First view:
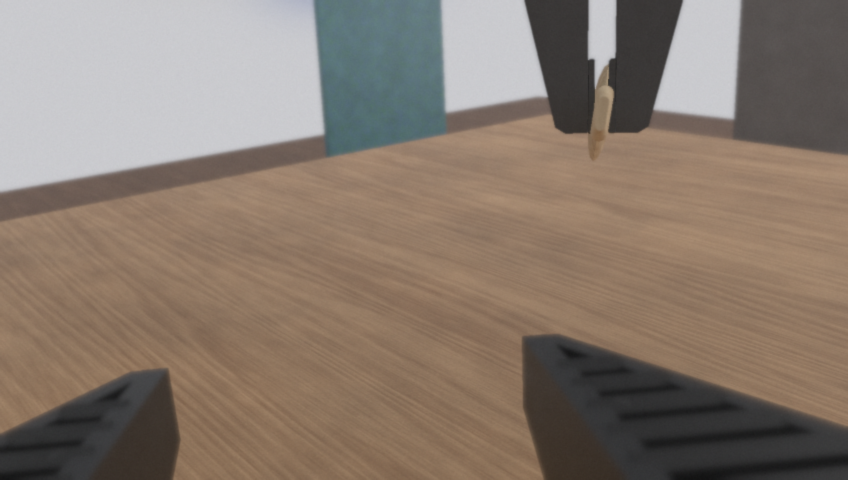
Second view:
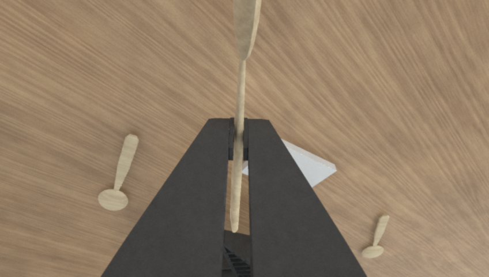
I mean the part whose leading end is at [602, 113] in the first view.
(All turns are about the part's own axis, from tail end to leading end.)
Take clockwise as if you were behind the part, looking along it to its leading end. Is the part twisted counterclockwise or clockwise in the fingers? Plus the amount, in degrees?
counterclockwise, 8.3°

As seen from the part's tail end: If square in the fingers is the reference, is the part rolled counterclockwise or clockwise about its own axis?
counterclockwise
